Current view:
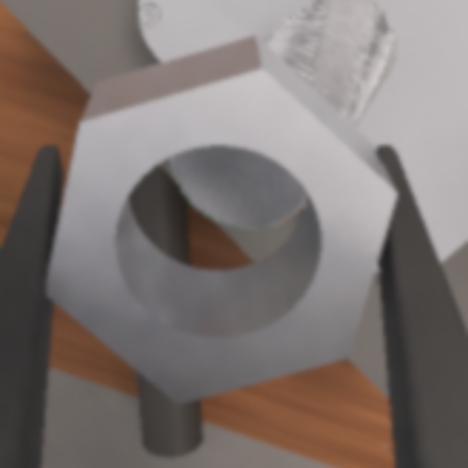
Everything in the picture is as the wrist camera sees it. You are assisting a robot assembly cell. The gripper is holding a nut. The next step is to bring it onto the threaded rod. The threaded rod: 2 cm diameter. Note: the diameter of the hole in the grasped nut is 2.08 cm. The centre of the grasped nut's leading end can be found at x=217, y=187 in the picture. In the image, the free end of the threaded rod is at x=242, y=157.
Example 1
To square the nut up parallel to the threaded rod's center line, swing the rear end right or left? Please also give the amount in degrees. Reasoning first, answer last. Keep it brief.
Leading end at x=217, y=187
10 mm back along its center line: x=218, y=218
If it were straight, that would be at x=191, y=217
The difference has a component of 25.9 px right
At about 9.01 px/mm, that's 25.9 / 9.01 = 2.9 mm
Its rear end leans asin(2.9 / 10) = 17° that way, so its leading end points left
So: Left, 17 deg
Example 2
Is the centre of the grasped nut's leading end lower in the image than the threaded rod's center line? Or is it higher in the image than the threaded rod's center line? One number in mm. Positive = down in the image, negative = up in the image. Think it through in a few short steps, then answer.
Leading end at x=217, y=187, threaded rod at x=242, y=157
Gap along the axis ≈ 8.8 mm
Pushed straight on, it lands at x=237, y=165
Its miss has a component of 7.9 px down in the image
Scale that way ≈ 7.77 px/mm
Offset = 7.9 / 7.77 = 1.0 mm
So: +1.0
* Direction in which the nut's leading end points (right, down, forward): [-0.01, -0.26, 0.97]
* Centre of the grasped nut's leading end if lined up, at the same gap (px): x=222, y=179
